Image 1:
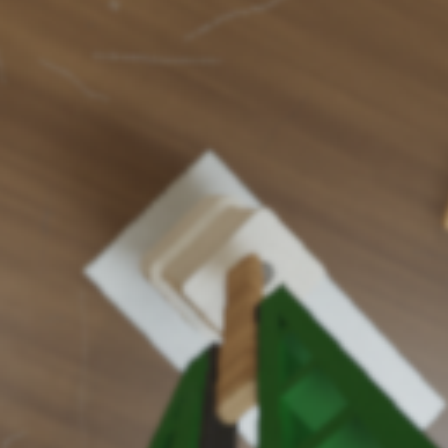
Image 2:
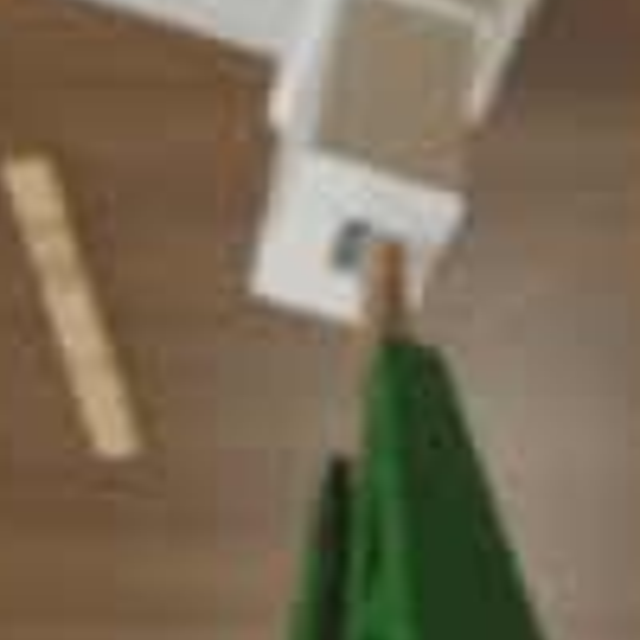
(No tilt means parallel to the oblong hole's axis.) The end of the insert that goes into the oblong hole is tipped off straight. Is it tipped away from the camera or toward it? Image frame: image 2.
away
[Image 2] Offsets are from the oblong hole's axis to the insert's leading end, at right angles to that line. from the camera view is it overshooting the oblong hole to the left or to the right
to the right
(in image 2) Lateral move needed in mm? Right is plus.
-3.2 mm
